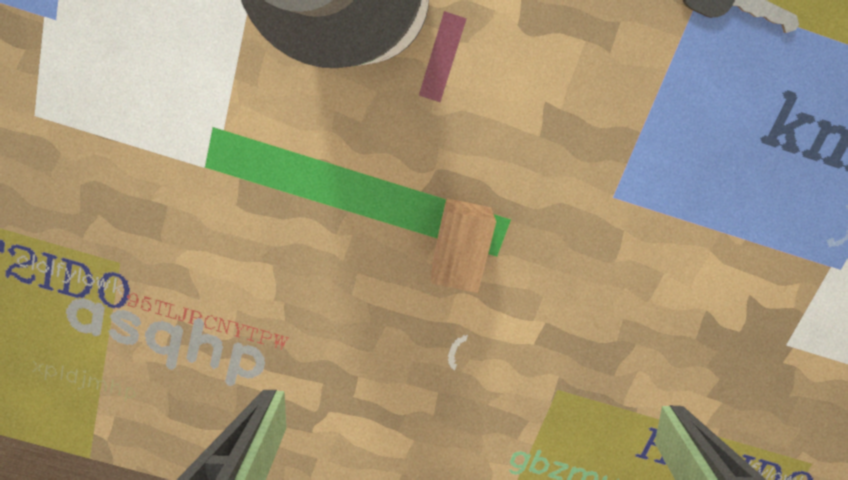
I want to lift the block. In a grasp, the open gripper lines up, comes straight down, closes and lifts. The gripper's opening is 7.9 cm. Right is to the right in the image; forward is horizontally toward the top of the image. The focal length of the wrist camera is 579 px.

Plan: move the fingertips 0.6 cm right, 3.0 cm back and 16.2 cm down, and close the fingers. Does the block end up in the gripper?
Yes.

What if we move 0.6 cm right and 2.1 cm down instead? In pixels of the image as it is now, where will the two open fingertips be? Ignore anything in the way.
(331, 359) and (652, 372)
